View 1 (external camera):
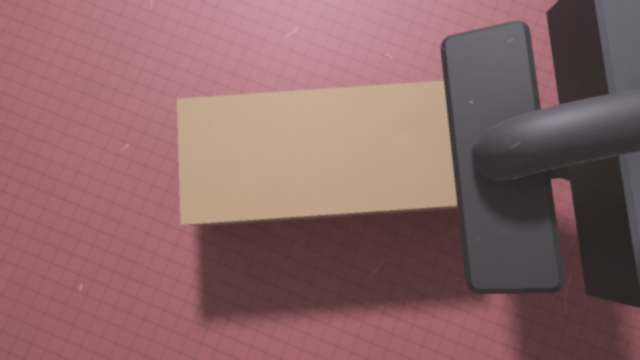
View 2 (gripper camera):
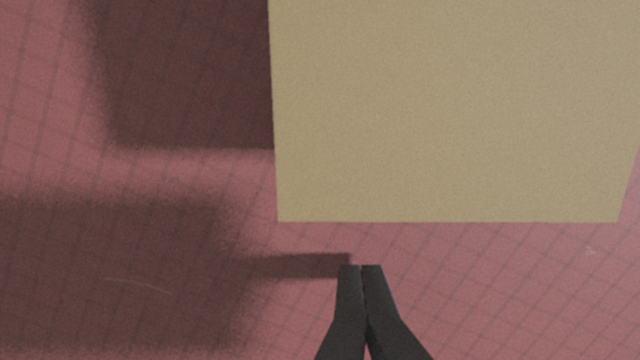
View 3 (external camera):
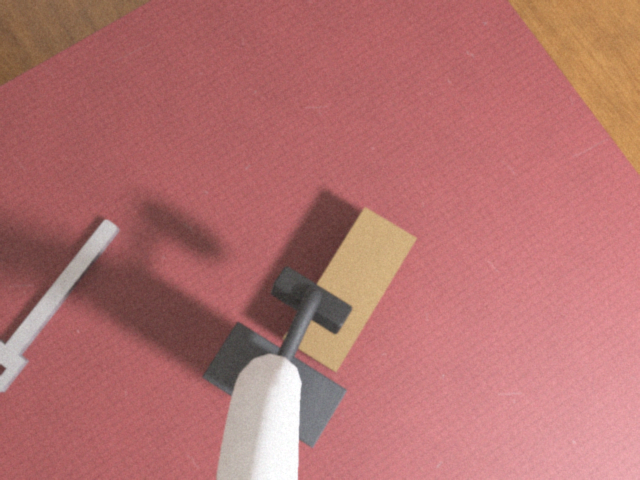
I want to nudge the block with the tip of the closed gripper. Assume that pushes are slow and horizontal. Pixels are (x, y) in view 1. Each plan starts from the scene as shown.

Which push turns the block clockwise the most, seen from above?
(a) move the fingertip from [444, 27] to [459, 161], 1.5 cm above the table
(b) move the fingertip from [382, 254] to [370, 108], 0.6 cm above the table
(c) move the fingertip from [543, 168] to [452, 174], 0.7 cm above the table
(a)
